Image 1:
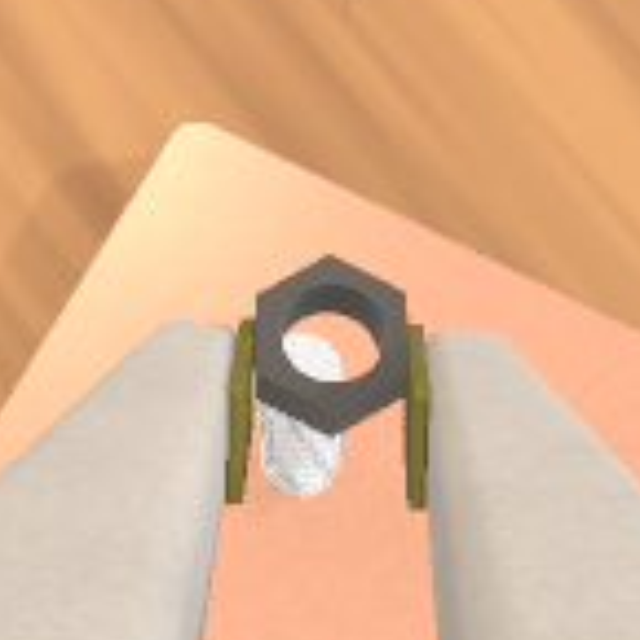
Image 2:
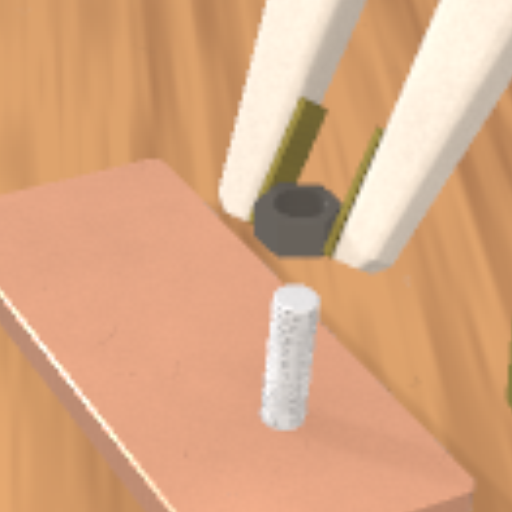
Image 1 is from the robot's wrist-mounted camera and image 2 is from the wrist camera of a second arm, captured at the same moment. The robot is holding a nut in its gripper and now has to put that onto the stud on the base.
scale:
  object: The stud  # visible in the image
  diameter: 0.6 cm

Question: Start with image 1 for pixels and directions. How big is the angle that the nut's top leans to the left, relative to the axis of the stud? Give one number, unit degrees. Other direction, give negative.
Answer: -3
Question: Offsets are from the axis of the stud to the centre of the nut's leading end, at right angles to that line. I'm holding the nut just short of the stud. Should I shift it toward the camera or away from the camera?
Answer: I should shift it away from the camera.
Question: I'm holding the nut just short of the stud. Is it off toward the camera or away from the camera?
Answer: It's off toward the camera.
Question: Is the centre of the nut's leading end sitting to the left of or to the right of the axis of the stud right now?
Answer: Right
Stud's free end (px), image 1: x=300, y=371
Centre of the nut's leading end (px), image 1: x=328, y=360
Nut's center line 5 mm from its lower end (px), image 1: x=333, y=333
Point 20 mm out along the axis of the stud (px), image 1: x=300, y=257
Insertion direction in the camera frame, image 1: [-0.01, 0.38, 0.92]
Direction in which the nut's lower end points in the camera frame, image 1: [-0.07, 0.38, 0.92]
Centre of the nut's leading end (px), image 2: x=297, y=237
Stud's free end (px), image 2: x=296, y=297
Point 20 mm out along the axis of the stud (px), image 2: x=312, y=163
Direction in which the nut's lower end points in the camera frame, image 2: [0.01, 0.83, 0.55]
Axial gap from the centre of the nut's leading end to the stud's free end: 7 mm
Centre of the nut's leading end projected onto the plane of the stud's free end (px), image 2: x=292, y=284
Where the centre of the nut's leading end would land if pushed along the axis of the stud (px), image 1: x=327, y=397
